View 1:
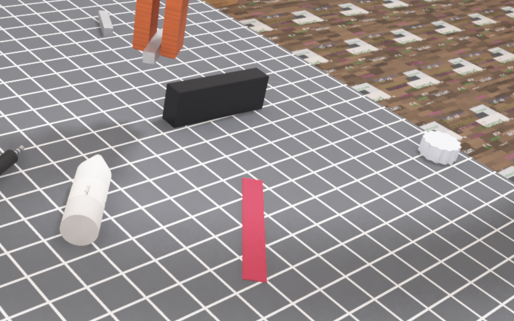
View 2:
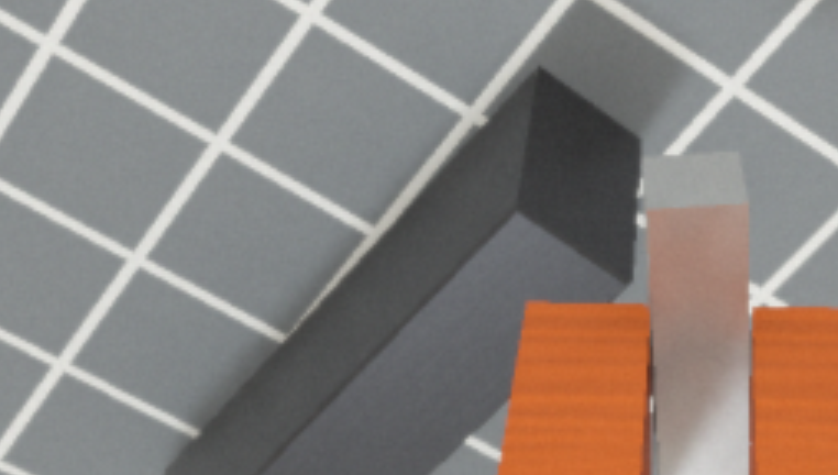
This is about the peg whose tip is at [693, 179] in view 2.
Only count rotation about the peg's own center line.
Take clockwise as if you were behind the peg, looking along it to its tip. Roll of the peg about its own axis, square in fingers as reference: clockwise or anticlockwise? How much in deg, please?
Clockwise, 5.3°

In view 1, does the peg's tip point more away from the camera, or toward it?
Toward
